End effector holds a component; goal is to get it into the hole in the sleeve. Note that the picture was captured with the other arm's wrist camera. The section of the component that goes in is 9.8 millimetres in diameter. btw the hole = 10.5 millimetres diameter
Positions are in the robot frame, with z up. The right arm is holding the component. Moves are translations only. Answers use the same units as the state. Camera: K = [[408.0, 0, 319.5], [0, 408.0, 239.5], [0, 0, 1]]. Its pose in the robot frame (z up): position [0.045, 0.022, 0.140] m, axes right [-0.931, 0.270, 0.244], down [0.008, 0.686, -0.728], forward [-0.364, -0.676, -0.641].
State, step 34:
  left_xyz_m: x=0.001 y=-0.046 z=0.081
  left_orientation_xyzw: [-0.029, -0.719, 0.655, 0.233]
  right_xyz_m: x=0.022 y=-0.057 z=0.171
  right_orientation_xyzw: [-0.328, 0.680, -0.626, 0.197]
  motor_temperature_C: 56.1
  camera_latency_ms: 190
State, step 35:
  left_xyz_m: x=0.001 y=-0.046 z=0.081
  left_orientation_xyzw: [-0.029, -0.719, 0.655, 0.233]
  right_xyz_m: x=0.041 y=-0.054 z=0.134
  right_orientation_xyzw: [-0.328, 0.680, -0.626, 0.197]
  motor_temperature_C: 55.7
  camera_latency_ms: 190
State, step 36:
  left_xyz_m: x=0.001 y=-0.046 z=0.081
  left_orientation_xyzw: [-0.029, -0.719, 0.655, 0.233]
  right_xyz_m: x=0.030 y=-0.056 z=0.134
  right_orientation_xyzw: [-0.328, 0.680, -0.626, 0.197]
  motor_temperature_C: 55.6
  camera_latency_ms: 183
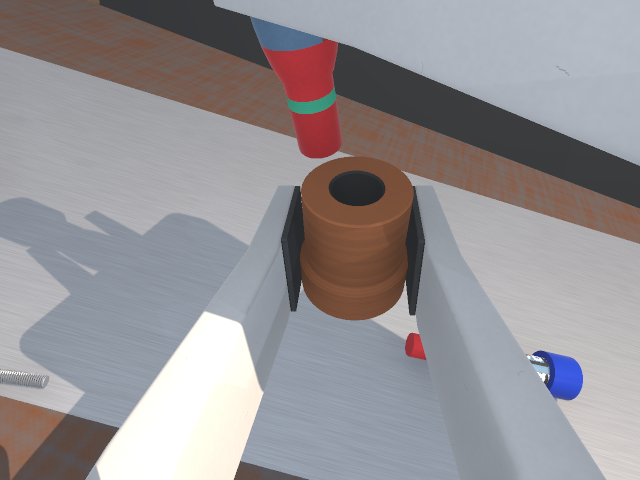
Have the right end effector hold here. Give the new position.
x=0.030 y=-0.056 z=0.134
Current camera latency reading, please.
183 ms
